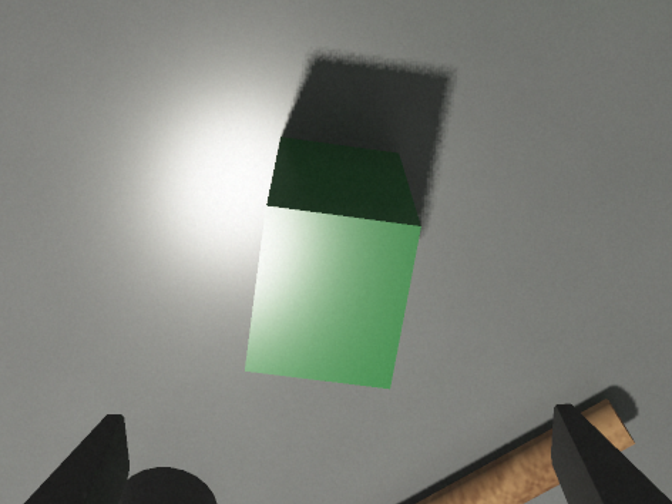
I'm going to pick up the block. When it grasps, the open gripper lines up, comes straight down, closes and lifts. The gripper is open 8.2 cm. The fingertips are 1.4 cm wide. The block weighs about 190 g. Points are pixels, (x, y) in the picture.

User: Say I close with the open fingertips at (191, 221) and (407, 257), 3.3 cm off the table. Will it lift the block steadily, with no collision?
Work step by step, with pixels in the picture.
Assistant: Way in: clear.
The fingers overlap it by 4.2 cm from their tips.
Width at the pads: 4.8 cm
Once gripped, the pads press on it head-on.
Weight: about 190 g
Center of mass: (329, 250), 0.2 cm horizontally from the middle of where it's gripped
The pads can hold that.
Answer: Yes.
